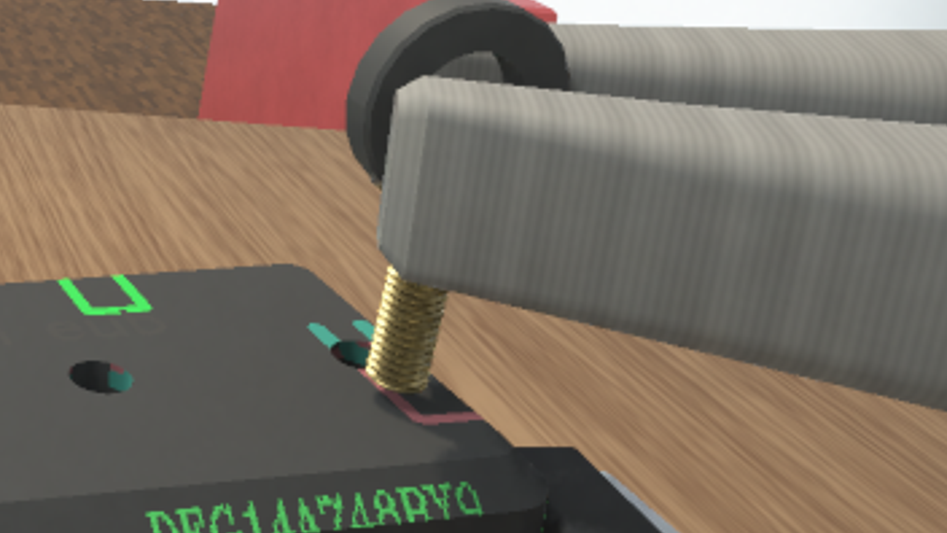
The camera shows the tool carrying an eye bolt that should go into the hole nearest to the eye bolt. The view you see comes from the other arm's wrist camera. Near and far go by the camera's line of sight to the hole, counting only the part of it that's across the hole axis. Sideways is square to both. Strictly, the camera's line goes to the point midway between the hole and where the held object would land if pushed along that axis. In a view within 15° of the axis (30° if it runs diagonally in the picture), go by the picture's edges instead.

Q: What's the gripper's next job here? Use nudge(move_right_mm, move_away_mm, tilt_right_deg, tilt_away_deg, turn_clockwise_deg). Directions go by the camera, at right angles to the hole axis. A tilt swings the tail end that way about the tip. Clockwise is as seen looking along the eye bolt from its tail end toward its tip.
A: nudge(-2.3, 5.3, -4, 0, 0)
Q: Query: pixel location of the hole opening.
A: x=363, y=355
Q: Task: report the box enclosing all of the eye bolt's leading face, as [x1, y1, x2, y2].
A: [364, 363, 427, 395]
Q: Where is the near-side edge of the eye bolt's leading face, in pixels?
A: x=394, y=393
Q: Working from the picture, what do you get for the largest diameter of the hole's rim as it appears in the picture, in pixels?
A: 67 px
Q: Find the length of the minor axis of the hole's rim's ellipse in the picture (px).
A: 28 px
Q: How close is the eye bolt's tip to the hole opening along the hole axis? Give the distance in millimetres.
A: 1.5 mm
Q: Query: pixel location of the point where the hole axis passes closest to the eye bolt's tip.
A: x=365, y=337
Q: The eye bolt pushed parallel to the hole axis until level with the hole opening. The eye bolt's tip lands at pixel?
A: x=392, y=398
